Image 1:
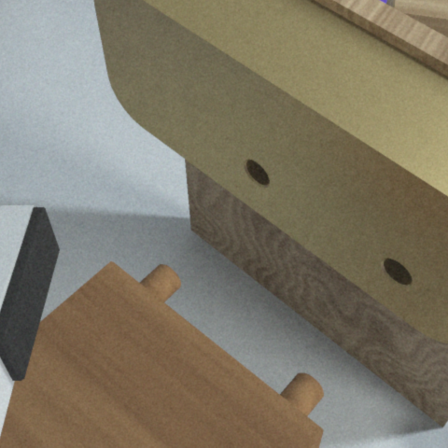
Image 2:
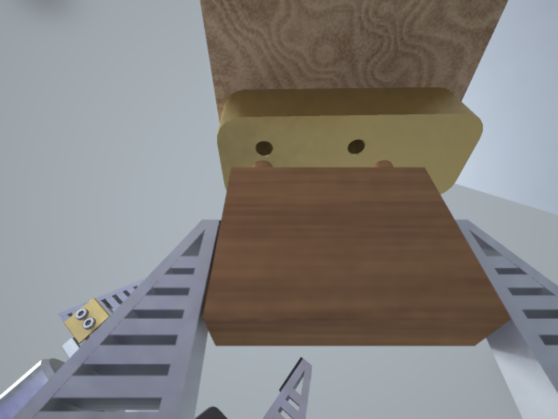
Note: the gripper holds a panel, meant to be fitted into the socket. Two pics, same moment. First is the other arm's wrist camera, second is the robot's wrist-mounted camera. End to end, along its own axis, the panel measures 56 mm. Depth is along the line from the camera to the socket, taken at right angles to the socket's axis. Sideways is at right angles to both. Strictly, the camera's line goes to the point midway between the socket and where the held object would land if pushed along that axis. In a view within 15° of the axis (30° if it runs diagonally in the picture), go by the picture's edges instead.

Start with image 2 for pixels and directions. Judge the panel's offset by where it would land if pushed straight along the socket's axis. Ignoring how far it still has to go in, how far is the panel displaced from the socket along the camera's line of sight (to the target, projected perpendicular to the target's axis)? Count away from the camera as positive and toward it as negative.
-10.2 mm

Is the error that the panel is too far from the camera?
No

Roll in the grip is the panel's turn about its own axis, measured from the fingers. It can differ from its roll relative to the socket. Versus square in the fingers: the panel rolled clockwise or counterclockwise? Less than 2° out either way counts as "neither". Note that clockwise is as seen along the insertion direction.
neither

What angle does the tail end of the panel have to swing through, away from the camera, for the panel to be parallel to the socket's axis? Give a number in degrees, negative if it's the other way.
0

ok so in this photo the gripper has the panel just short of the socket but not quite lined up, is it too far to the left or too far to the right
too far to the right

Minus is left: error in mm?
2.8 mm

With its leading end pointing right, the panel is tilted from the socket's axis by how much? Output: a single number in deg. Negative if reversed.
2

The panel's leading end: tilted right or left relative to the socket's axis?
Right
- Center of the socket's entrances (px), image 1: (323, 221)
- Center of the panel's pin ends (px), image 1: (238, 326)
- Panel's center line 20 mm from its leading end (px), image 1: (174, 393)
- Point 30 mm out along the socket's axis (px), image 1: (232, 309)
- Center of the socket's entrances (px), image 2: (310, 148)
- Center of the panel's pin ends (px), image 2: (322, 167)
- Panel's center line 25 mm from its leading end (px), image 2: (331, 222)
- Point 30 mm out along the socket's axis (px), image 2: (319, 194)
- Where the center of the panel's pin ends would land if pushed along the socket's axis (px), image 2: (312, 126)
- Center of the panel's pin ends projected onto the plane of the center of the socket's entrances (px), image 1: (319, 246)
